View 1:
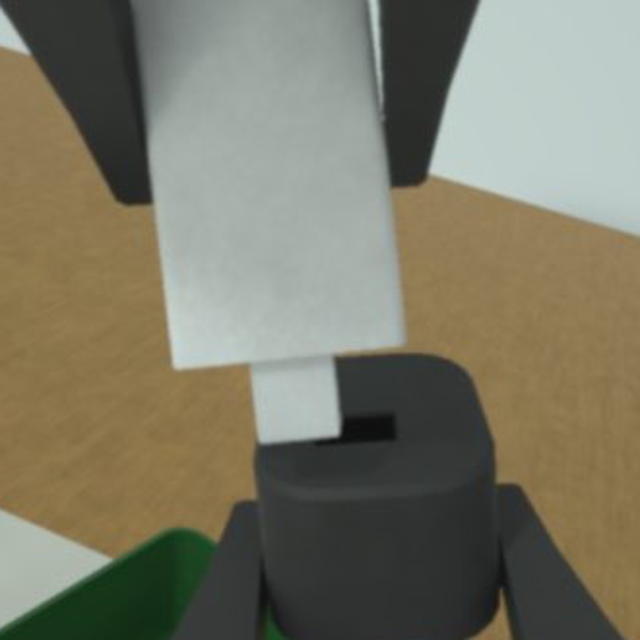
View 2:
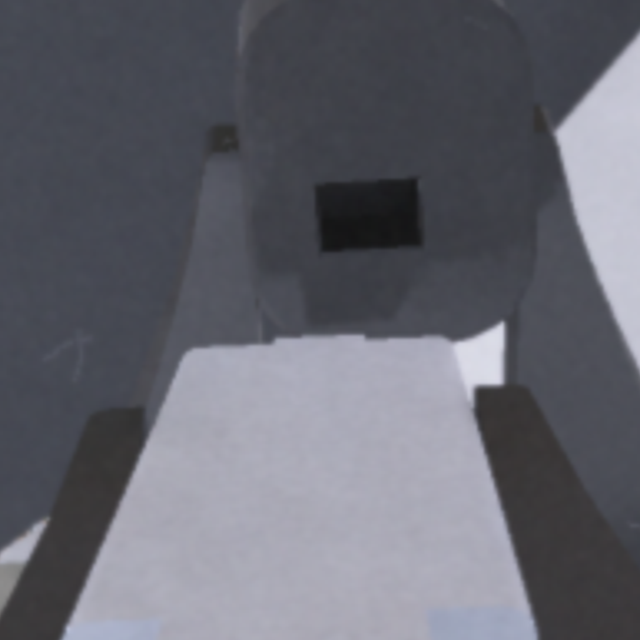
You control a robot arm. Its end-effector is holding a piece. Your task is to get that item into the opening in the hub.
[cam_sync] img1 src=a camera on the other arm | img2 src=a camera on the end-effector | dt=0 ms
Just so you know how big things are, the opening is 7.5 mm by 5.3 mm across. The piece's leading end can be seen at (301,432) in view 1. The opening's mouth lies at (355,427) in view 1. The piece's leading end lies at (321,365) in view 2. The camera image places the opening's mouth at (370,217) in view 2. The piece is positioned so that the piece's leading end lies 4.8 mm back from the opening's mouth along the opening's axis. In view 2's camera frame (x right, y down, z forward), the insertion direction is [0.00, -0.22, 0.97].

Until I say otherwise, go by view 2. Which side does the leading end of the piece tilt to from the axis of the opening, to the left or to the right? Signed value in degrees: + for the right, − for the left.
1
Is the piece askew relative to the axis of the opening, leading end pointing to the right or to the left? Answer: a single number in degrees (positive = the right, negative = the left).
1
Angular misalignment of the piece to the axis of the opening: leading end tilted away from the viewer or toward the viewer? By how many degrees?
away, 13°
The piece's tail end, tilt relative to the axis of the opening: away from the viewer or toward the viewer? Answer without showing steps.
toward
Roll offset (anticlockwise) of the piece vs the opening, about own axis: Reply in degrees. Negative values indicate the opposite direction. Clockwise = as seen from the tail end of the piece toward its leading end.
0
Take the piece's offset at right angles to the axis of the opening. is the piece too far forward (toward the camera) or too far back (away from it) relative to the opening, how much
too far back, 9 mm
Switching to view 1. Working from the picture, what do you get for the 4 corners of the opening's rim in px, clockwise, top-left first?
(316,417), (393,412), (396,438), (314,444)
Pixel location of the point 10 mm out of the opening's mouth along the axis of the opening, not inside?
(347,329)
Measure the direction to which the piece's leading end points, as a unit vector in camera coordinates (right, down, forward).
[0.11, 0.99, 0.03]
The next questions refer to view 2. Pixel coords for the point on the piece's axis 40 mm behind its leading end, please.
(307,585)
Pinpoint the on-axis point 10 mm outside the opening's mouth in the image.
(379,273)
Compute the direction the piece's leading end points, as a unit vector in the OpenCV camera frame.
[0.05, 0.00, 1.00]
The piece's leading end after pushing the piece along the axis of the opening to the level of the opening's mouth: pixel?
(319,335)
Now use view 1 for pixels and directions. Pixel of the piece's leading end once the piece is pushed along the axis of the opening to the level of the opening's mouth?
(306,483)
